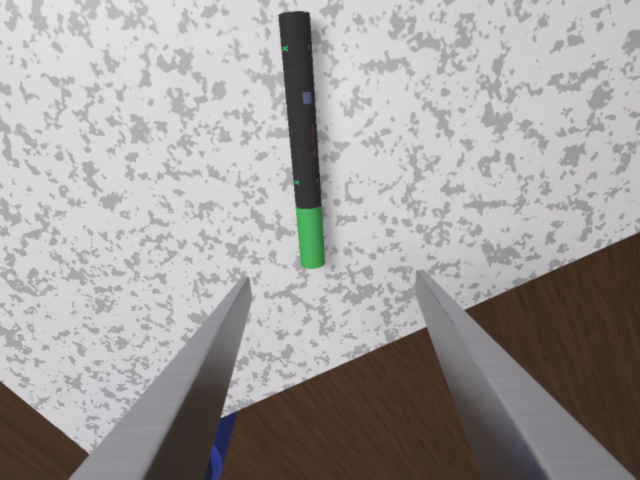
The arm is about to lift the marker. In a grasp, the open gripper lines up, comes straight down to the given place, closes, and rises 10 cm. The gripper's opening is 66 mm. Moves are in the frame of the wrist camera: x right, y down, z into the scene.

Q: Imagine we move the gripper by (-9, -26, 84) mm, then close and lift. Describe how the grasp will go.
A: It's held firmly, and lifts cleanly.

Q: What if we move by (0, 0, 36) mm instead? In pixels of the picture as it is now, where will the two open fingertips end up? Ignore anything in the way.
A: (264, 278) and (396, 273)

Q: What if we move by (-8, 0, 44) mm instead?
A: (251, 276) and (377, 271)

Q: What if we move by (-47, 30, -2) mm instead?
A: (131, 363) and (297, 358)

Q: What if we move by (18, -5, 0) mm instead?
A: (295, 275) and (461, 269)
